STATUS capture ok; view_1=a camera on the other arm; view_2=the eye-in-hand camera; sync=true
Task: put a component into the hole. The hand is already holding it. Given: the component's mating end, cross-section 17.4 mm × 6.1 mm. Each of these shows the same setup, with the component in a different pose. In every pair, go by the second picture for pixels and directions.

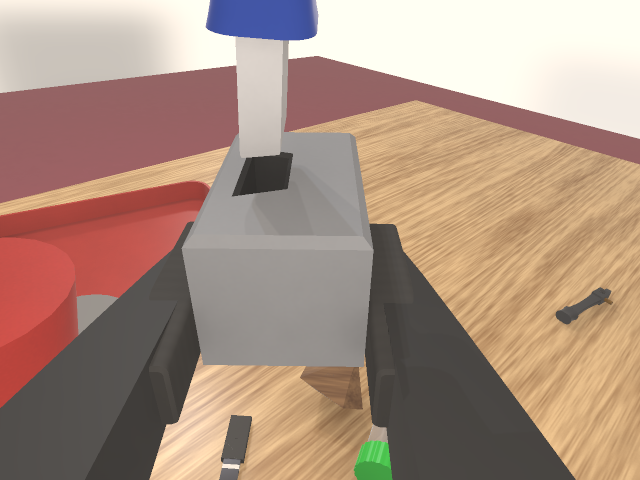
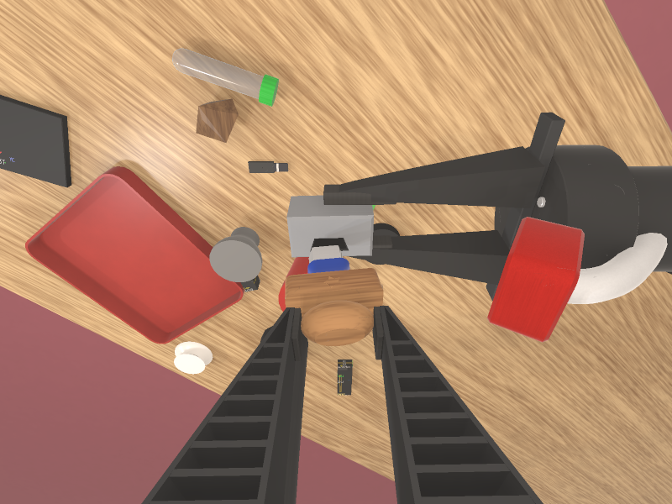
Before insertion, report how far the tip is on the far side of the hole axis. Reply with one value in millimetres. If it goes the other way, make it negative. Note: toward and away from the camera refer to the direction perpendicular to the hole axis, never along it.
0.1
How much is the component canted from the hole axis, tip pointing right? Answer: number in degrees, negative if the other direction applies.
-6
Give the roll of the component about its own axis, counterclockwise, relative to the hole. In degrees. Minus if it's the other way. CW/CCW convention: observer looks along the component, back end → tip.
0
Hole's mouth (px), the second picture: (329, 244)
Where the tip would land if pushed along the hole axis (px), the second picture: (325, 244)

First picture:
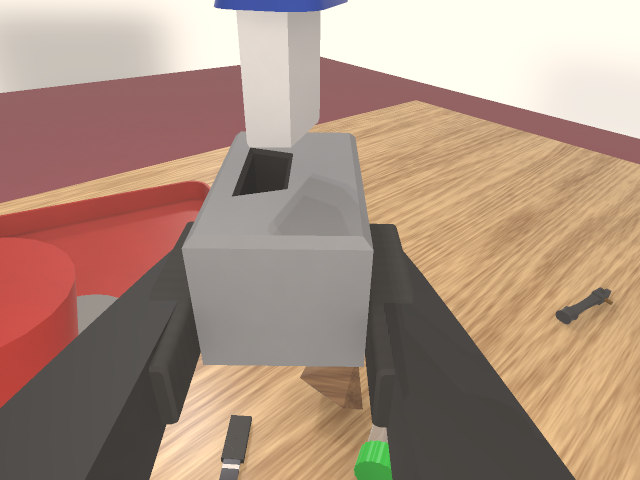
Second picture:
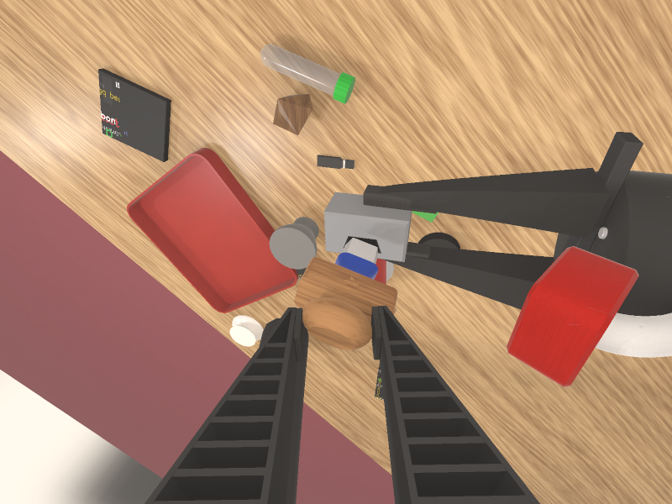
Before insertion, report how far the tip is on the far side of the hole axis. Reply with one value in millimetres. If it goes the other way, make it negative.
-4.6
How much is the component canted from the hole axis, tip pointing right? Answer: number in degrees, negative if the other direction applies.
0
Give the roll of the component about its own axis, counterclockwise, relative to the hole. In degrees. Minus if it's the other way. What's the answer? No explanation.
-18
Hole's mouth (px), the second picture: (362, 244)
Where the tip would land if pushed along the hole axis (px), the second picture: (366, 238)

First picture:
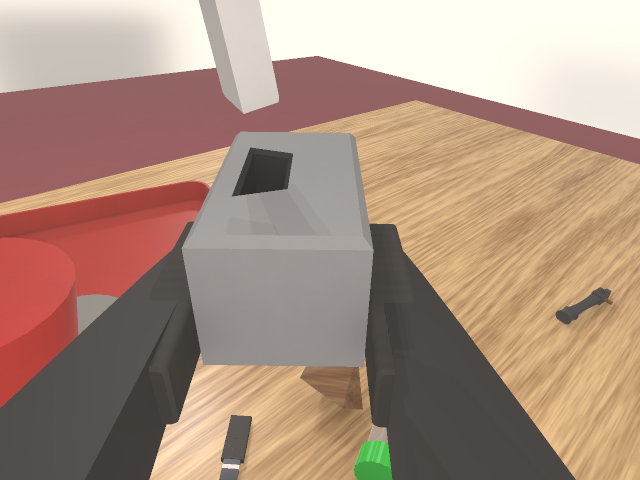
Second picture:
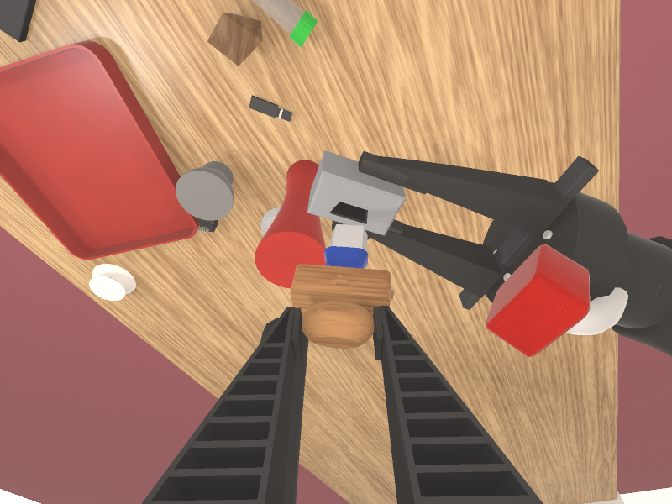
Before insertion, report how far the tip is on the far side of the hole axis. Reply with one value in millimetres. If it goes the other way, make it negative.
1.6
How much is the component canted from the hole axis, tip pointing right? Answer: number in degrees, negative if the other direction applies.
6
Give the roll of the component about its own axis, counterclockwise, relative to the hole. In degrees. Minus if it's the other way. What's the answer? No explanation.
21
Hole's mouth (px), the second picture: (351, 212)
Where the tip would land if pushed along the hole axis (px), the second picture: (349, 215)

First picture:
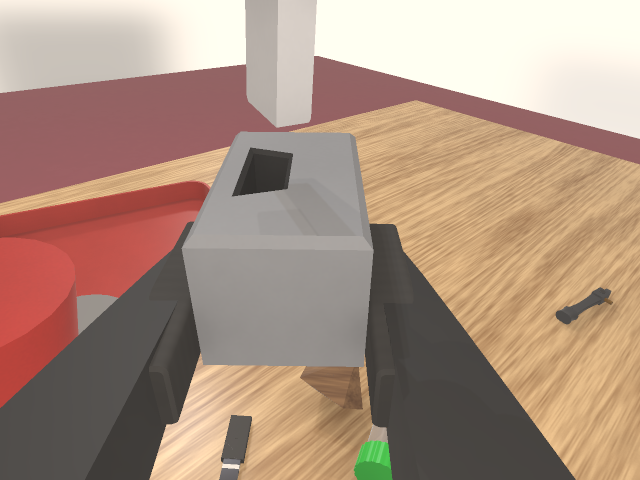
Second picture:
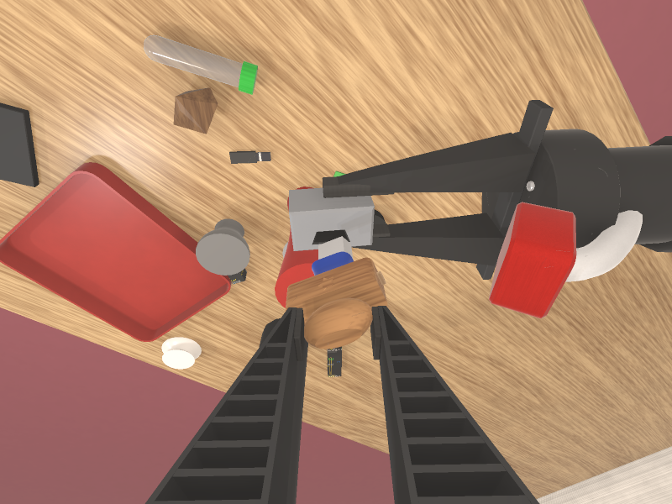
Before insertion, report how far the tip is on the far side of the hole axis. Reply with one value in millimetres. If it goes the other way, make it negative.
-2.5
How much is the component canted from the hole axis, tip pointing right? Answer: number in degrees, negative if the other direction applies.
3
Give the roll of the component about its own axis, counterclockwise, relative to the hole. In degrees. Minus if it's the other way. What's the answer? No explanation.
22
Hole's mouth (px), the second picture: (331, 237)
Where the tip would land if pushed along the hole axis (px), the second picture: (330, 233)

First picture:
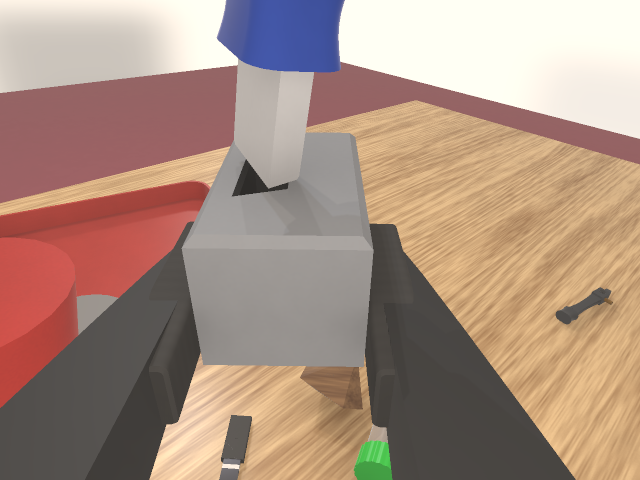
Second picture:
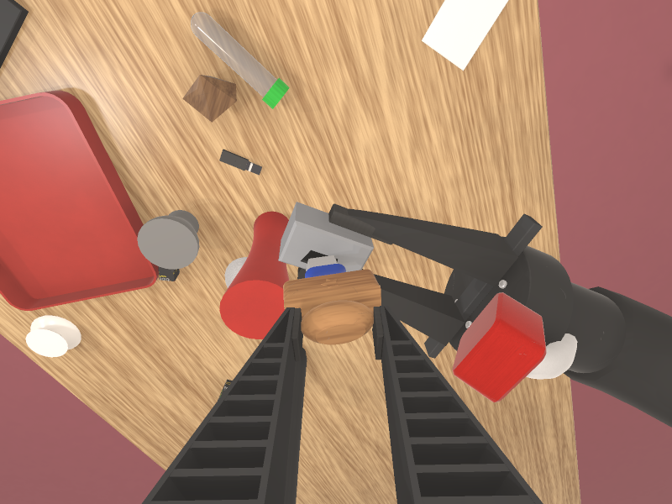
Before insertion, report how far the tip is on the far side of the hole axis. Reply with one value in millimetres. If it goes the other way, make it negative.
-0.1
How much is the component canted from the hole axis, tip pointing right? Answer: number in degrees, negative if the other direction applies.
-5
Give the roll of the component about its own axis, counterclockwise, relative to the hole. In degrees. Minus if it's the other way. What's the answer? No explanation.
27
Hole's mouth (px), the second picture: (321, 260)
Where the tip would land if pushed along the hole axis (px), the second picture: (321, 260)
